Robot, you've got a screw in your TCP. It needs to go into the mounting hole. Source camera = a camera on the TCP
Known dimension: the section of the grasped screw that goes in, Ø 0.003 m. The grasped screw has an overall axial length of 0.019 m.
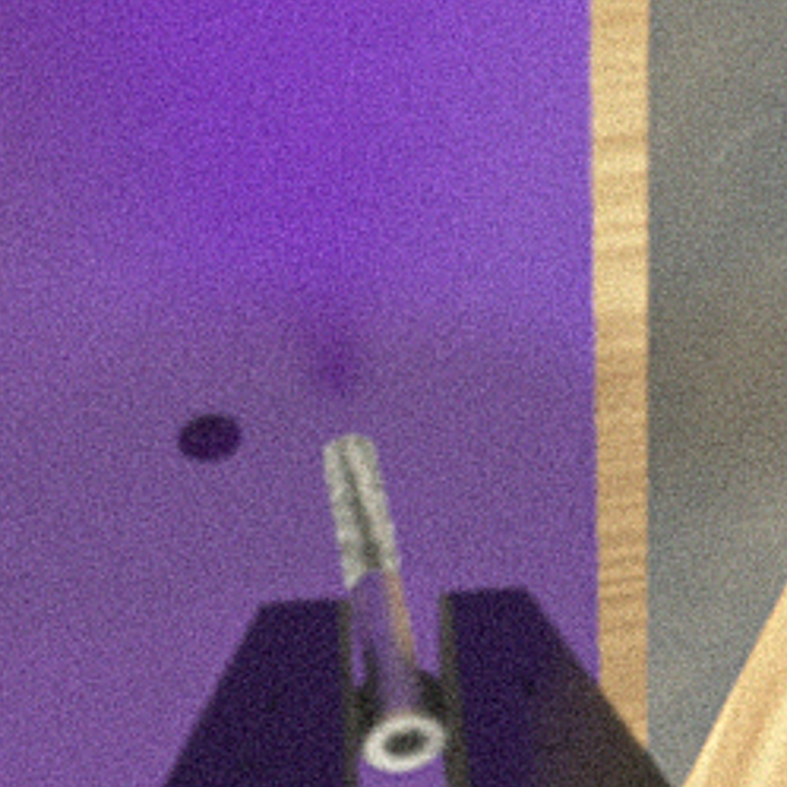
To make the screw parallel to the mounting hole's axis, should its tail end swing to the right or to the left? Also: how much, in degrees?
Left, 1.0 degrees
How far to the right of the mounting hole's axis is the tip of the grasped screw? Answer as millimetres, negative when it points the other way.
7.9
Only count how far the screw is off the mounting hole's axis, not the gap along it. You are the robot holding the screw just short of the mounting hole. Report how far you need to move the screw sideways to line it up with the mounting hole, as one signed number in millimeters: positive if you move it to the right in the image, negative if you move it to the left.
-7.9 mm
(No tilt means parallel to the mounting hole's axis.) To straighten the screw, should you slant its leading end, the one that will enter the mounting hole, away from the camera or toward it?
away
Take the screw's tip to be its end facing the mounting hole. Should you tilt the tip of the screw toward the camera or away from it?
away
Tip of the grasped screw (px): (349, 452)
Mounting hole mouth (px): (210, 438)
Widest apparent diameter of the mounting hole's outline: 68 px
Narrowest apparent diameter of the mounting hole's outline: 49 px
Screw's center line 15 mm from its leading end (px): (390, 669)
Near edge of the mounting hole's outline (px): (206, 413)
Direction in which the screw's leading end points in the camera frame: [-0.18, -0.52, 0.84]
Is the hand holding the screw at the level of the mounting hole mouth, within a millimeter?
No
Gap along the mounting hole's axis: 2.9 mm
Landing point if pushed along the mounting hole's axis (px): (342, 416)
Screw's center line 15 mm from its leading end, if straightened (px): (385, 663)
